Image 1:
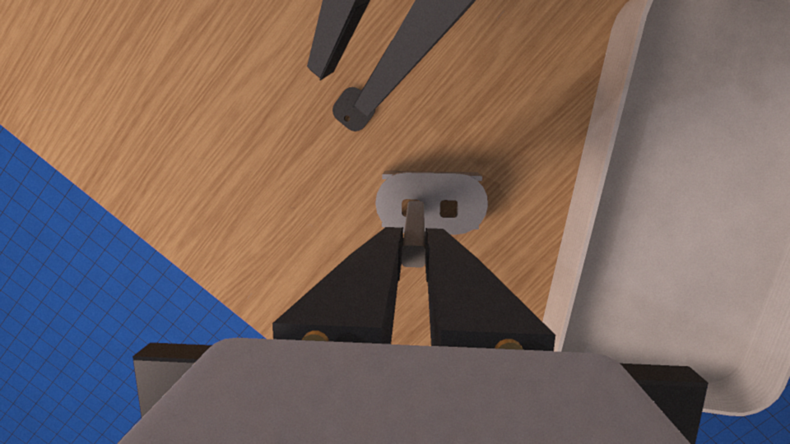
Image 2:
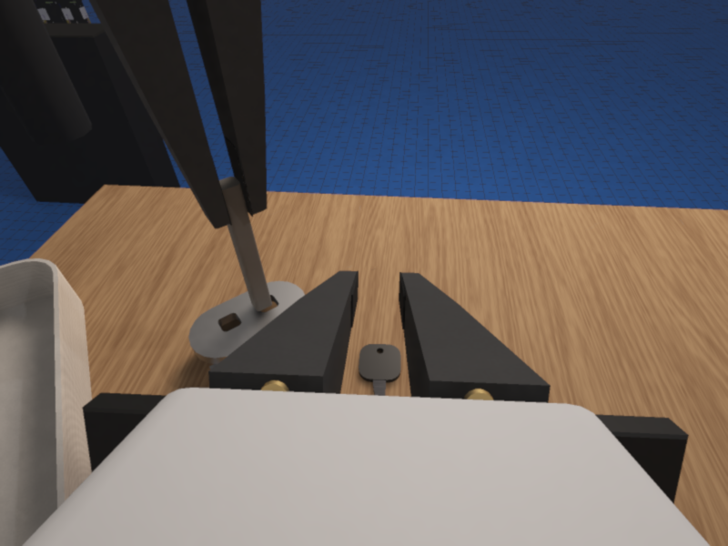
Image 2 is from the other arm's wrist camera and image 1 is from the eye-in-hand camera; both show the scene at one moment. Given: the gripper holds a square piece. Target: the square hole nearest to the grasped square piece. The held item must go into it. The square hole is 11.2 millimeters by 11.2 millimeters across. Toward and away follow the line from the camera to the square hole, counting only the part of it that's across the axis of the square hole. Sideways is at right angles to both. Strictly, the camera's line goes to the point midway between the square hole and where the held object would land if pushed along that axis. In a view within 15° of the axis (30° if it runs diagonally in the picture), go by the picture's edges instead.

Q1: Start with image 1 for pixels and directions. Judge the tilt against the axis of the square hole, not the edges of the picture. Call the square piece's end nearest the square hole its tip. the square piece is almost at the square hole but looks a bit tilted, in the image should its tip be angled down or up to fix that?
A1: its tip should be angled down.
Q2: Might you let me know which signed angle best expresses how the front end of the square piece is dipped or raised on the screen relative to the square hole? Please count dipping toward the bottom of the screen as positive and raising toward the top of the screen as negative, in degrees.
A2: -2°
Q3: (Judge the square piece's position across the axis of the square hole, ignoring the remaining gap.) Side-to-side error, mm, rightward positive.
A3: 3.1 mm
